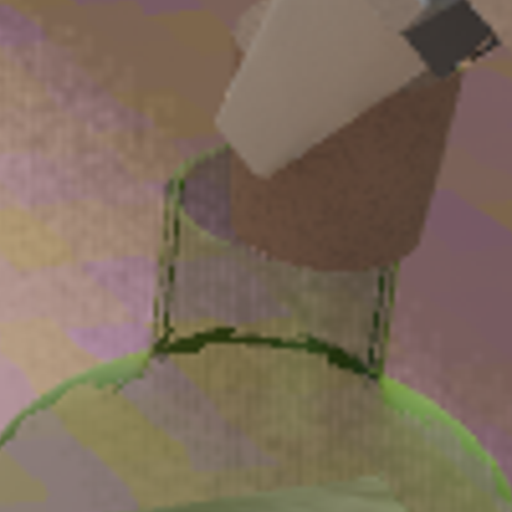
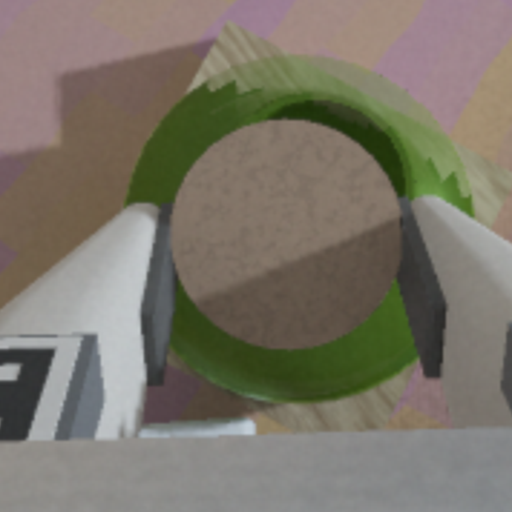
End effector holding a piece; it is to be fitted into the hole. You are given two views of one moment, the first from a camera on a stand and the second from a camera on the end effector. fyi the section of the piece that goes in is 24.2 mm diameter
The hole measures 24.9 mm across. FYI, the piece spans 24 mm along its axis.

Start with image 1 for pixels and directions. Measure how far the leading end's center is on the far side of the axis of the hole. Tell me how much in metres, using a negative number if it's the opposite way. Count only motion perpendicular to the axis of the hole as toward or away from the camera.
-0.0107

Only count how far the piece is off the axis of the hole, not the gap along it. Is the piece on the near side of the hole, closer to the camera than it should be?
Yes

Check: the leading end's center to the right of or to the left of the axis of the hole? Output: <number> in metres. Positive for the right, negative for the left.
+0.0049

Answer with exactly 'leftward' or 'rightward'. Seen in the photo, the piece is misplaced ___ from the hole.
rightward

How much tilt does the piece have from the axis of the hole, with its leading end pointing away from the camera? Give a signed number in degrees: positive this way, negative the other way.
-2
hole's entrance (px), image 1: x=286, y=198
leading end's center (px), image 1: x=326, y=224
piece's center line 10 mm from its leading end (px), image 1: x=336, y=147
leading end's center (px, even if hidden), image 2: x=275, y=257
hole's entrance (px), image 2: x=316, y=187
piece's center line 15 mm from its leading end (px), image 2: x=282, y=243
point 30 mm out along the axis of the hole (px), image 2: x=335, y=141
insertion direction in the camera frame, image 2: [-0.03, 0.07, 1.00]
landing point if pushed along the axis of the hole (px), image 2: x=274, y=259
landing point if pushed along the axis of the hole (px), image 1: x=322, y=250
